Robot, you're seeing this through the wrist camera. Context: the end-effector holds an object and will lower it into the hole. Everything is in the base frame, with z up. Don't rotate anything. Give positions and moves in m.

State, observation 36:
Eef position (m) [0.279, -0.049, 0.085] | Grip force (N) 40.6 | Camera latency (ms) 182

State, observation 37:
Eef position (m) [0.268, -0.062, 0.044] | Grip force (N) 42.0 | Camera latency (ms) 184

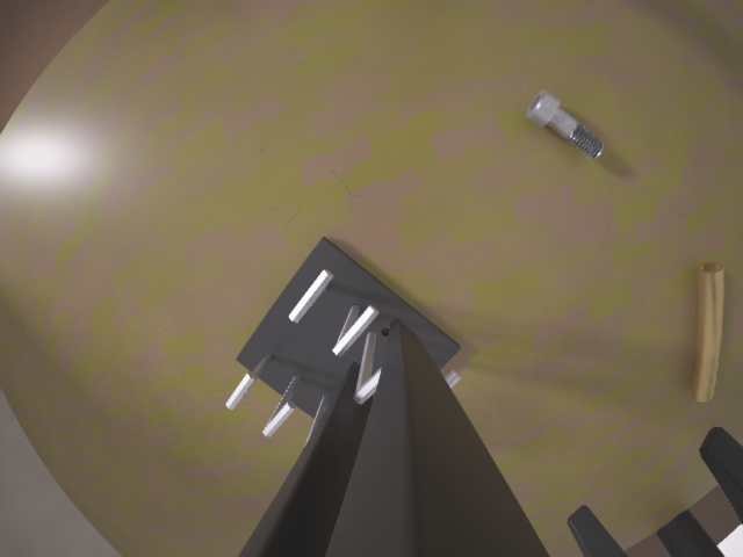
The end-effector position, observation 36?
[0.279, -0.049, 0.085]

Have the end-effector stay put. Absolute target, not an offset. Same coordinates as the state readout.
[0.268, -0.062, 0.044]
